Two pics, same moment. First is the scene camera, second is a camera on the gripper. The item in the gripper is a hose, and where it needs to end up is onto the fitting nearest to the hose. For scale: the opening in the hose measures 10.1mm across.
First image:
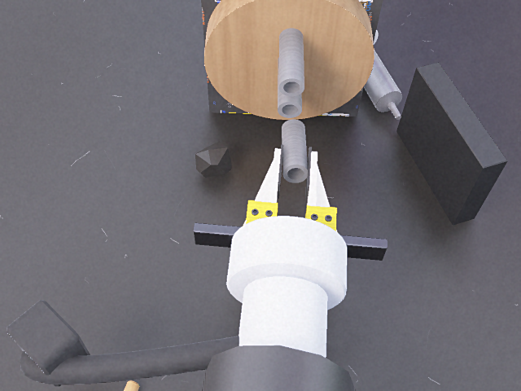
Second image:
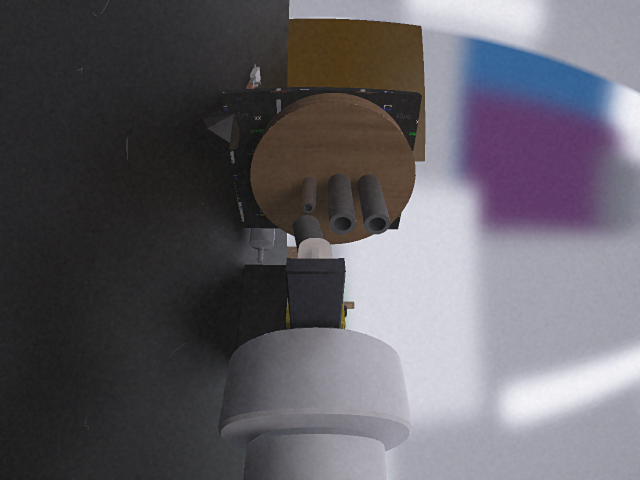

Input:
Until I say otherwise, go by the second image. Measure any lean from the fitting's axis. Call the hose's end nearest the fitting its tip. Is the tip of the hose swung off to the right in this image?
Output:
No.
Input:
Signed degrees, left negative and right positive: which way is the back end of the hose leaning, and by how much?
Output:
+11°
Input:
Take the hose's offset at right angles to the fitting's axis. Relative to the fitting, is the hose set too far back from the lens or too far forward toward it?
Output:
Too far back from the lens, 4 mm.
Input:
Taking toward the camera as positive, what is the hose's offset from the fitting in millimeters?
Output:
-4 mm
